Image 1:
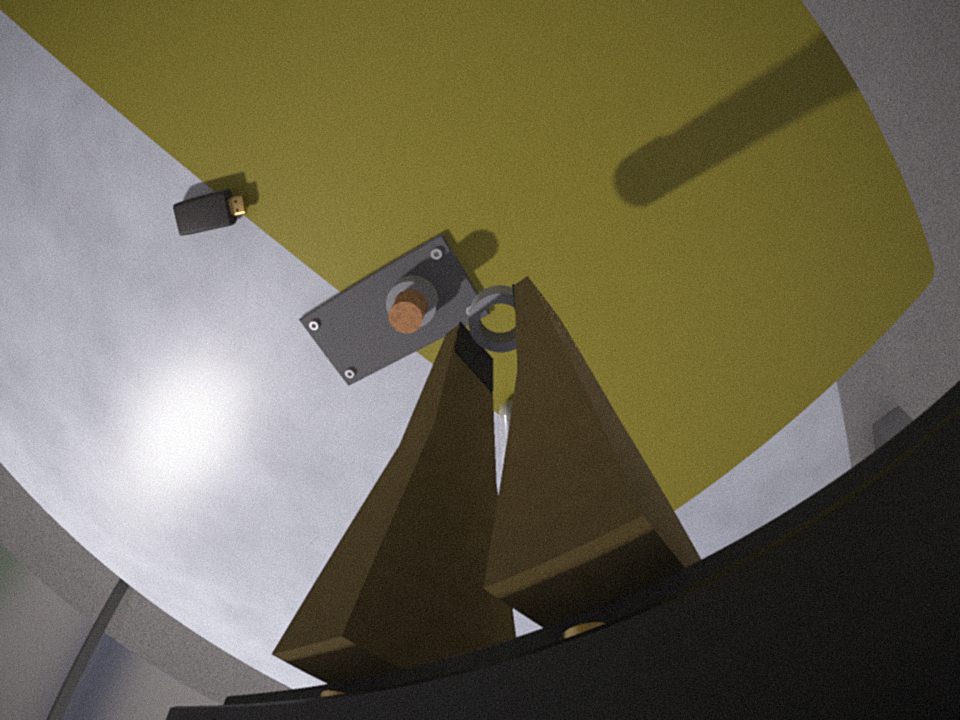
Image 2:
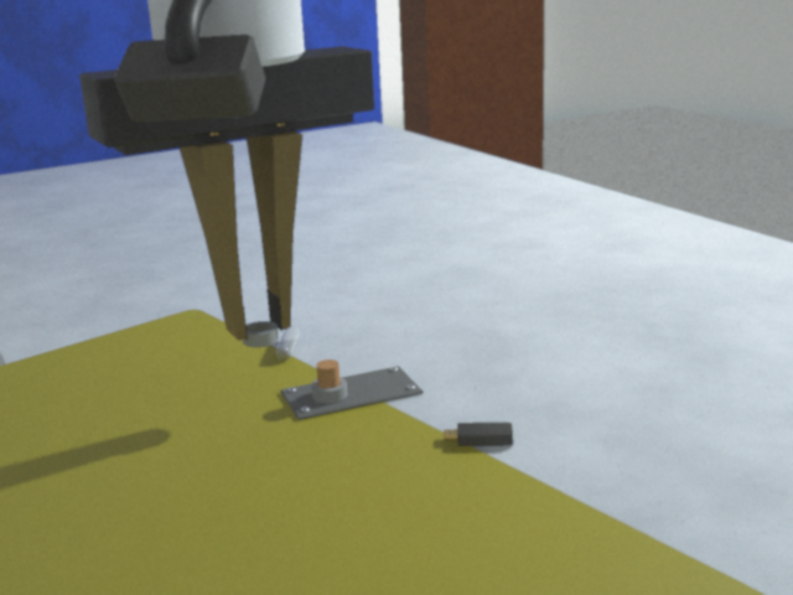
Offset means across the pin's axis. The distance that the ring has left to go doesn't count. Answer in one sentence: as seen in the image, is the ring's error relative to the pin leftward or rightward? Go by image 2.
Its error is leftward.
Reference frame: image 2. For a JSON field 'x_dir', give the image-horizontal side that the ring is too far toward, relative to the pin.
left
